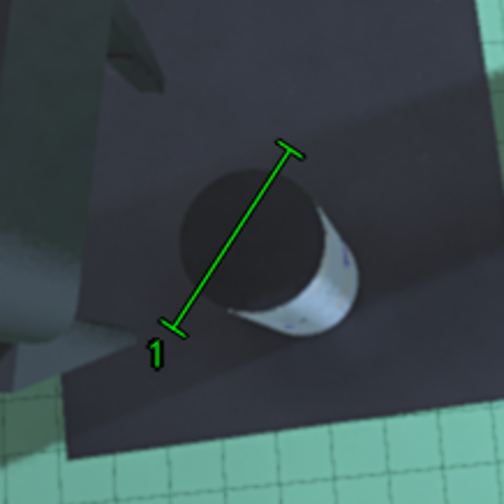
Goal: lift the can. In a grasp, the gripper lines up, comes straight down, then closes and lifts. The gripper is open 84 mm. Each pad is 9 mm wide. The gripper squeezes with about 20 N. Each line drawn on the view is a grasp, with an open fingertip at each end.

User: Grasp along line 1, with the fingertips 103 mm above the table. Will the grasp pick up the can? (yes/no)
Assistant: yes
